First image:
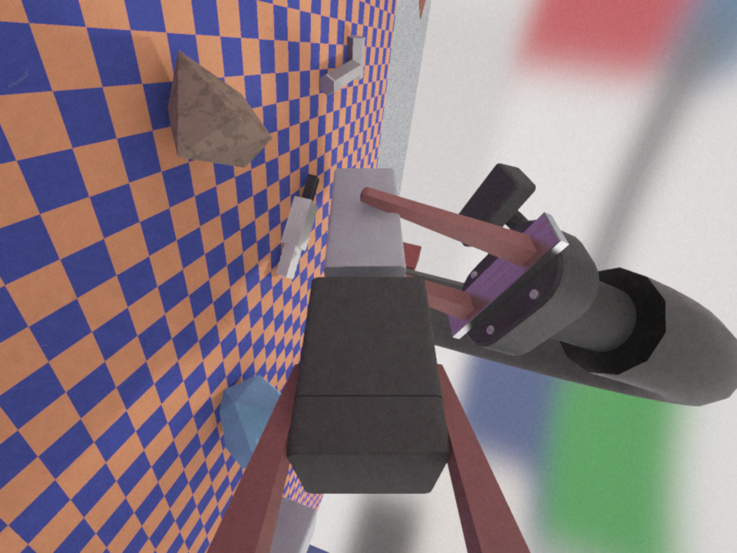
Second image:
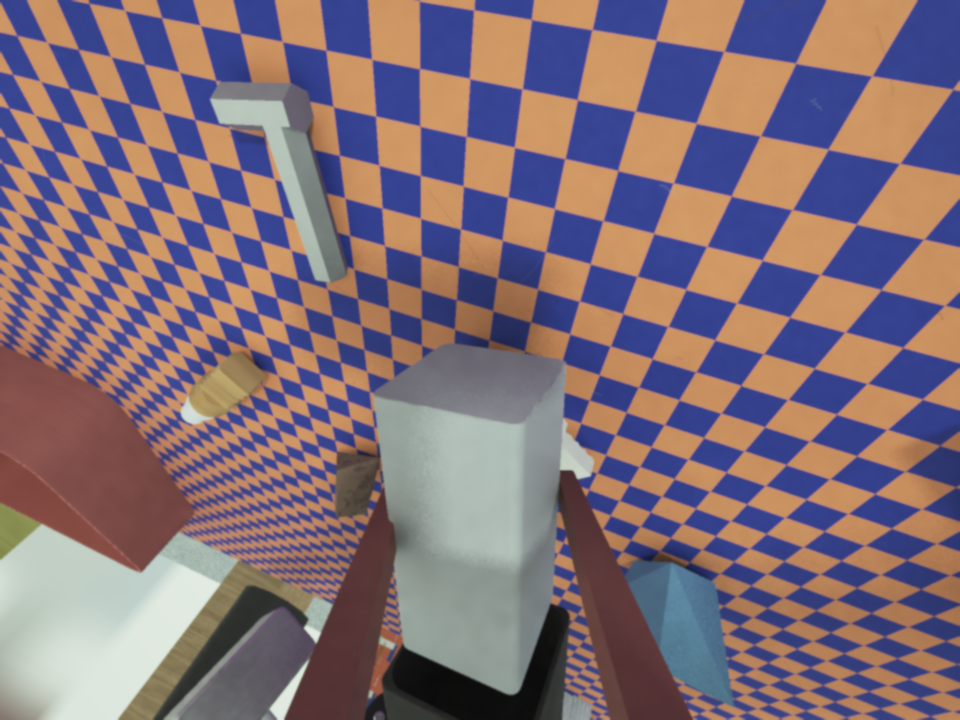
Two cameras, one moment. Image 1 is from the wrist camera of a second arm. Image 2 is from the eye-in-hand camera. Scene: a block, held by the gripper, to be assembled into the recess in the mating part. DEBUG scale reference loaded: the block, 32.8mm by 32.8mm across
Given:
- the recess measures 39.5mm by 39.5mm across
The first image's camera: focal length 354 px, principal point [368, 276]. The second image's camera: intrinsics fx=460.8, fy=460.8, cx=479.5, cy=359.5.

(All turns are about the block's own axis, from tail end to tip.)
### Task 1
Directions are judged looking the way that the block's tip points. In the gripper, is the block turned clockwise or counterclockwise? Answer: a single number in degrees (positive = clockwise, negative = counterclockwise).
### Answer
25
